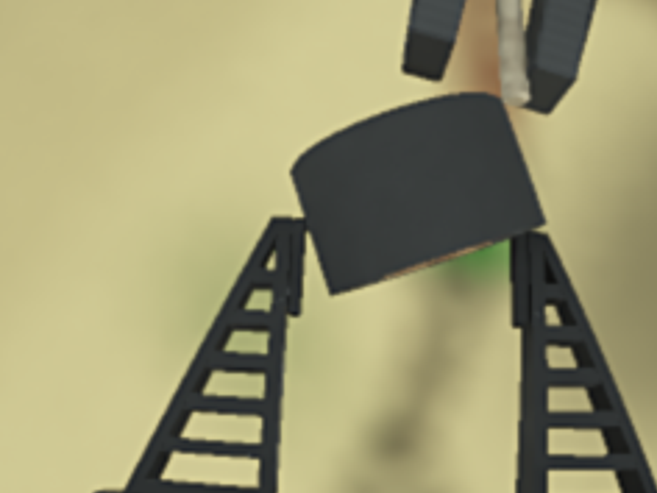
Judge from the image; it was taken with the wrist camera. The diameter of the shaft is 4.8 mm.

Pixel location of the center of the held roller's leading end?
(395, 135)

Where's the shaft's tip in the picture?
(515, 101)

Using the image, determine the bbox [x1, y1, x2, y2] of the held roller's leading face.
[288, 89, 500, 176]

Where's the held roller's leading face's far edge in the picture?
(396, 157)

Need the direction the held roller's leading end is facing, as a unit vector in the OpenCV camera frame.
[-0.31, -0.95, 0.04]

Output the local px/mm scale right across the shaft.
5.9

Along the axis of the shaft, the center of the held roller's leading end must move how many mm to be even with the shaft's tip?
8.2 mm

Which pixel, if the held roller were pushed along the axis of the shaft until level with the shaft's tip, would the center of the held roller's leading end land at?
(396, 91)

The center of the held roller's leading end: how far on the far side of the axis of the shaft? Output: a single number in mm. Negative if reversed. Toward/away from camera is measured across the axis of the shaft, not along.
-3.7

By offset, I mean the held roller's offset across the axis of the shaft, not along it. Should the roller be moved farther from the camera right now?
Yes

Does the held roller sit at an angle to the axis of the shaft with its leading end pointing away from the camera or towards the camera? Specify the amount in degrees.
15° towards

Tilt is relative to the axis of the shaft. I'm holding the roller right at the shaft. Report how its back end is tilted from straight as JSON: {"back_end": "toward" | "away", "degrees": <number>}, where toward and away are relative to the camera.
{"back_end": "away", "degrees": 15}

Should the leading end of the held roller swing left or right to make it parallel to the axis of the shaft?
right

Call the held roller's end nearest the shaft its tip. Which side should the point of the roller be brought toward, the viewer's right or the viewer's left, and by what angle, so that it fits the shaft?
The viewer's right, 19°
